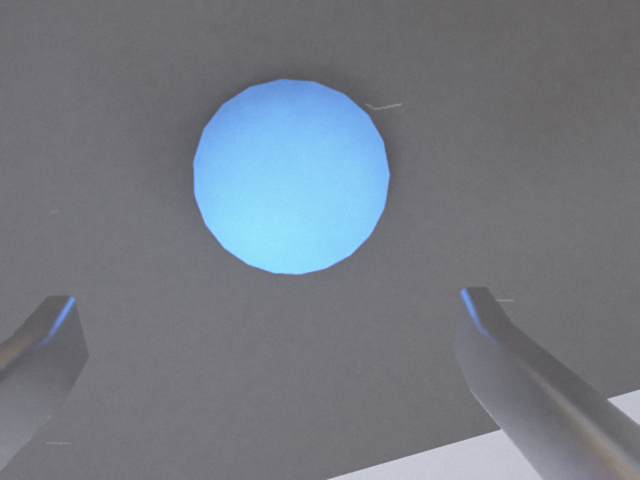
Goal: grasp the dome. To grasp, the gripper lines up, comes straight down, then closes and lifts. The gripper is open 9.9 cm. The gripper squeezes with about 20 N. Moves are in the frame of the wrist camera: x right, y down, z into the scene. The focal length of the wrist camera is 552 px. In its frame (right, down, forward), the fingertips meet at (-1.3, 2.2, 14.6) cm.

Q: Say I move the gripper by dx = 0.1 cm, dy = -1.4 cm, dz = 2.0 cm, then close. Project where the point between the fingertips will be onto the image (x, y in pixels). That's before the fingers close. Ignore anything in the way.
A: (280, 268)

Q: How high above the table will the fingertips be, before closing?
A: 3.9 cm

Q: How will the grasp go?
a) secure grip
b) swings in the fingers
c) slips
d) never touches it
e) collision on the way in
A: d

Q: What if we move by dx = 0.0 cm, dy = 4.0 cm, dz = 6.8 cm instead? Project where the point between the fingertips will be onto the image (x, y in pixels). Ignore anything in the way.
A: (286, 401)

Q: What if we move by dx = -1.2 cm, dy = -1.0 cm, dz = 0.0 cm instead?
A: (224, 285)
